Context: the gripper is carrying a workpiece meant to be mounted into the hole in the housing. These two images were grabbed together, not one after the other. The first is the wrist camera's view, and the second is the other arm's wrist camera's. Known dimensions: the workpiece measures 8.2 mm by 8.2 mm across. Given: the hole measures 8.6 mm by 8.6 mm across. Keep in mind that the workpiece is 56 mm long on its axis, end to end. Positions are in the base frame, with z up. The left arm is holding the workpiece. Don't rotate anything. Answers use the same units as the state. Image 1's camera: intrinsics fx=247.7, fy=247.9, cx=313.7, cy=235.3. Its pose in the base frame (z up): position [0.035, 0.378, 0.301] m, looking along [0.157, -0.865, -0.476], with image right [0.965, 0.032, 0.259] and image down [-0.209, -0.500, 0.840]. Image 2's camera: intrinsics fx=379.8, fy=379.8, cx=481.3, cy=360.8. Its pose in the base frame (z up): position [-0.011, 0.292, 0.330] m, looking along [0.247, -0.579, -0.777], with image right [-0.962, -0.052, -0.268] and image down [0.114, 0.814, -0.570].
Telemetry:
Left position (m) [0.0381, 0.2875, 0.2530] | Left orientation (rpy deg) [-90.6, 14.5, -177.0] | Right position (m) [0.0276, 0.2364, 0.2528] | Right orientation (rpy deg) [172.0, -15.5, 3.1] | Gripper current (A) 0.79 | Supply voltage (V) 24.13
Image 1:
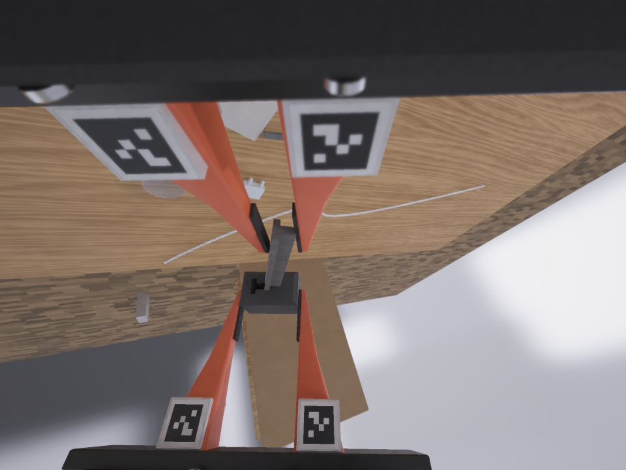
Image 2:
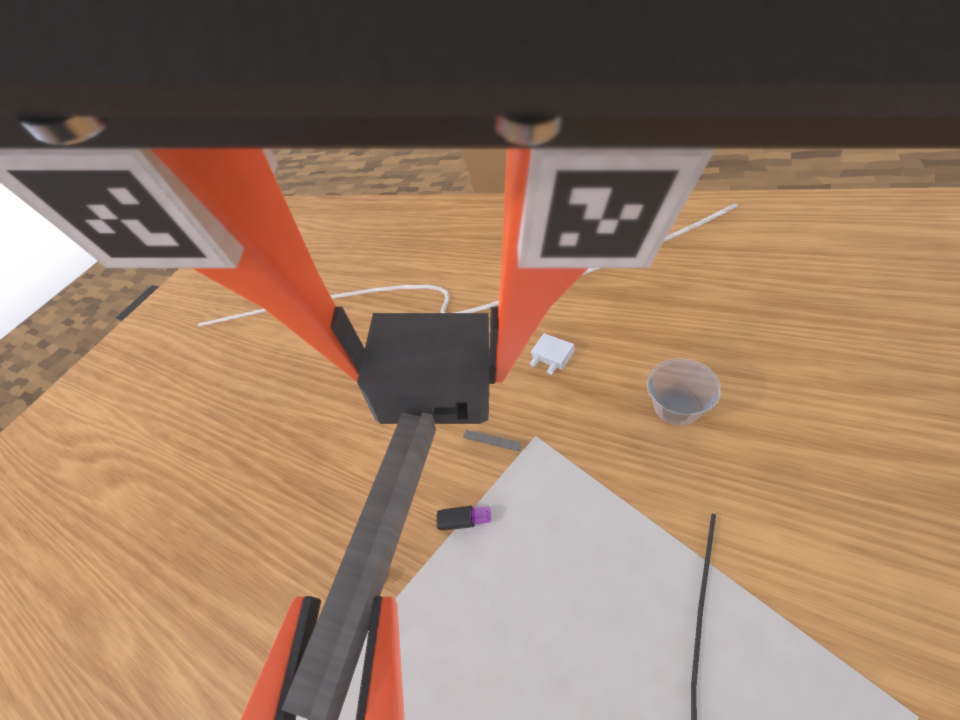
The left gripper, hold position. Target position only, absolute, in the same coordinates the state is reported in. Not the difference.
[0.0381, 0.2875, 0.2530]
